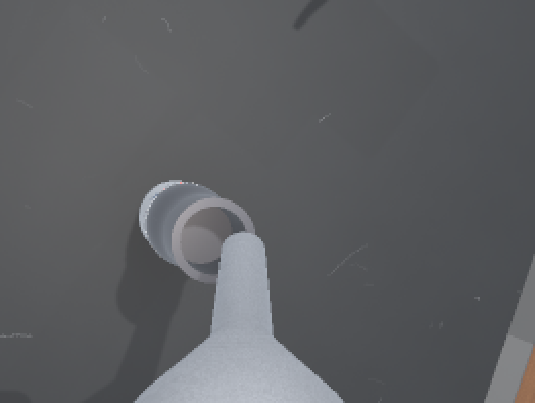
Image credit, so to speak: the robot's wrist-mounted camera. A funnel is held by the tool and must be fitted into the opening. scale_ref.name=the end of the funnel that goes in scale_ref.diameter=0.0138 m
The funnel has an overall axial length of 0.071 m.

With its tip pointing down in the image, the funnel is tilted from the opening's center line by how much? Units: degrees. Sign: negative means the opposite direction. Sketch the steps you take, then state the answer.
Tip at (243, 250)
50 mm back along its center line: (240, 400)
If it were straight, that would be at (294, 279)
The difference has a component of 128.0 px down in the image
At about 5.22 px/mm, that's 128.0 / 5.22 = 24.5 mm
Its back end leans asin(24.5 / 50) = 29° that way, so its tip points up in the image
Final answer: -29
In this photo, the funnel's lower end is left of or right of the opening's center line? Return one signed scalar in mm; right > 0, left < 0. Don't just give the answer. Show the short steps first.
Tip at (243, 250), opening at (214, 240)
Gap along the axis ≈ 16.3 mm
Pushed straight in, it lands at (232, 244)
Its miss has a component of 18.0 px right
Scale that way ≈ 3.62 px/mm
Offset = 18.0 / 3.62 = 5.0 mm
Final answer: 5.0
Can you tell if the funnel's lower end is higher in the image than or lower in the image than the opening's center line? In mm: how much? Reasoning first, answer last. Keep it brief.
Tip at (243, 250), opening at (214, 240)
Gap along the axis ≈ 16.3 mm
Pushed straight in, it lands at (232, 244)
Its miss has a component of 3.9 px down in the image
Scale that way ≈ 3.67 px/mm
Offset = 3.9 / 3.67 = 1.1 mm
Final answer: lower, 1.1 mm
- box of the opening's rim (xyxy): [180, 206, 247, 274]
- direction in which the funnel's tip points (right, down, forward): [0.00, -0.49, 0.87]
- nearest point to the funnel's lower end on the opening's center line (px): (224, 246)
